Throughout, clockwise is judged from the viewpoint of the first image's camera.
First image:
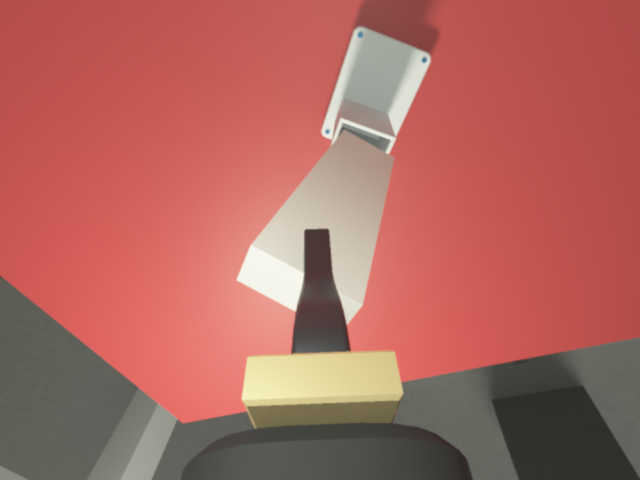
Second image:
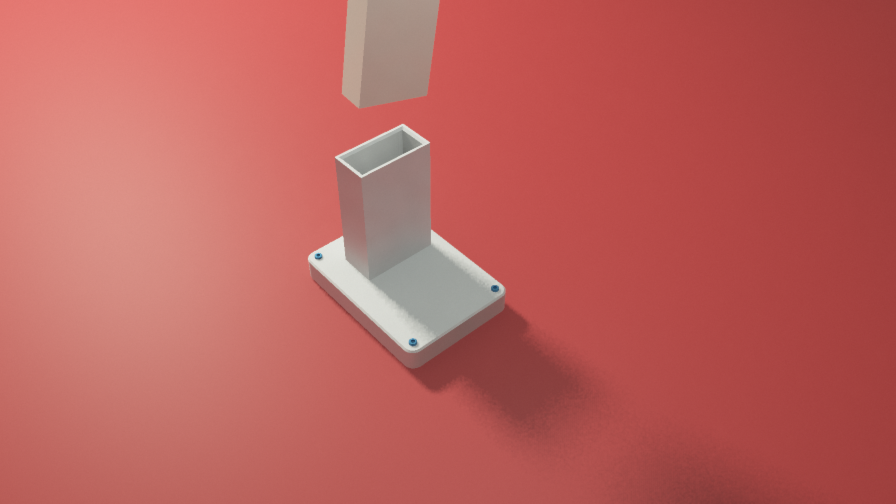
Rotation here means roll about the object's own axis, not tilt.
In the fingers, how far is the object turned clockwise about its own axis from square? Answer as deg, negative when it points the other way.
23
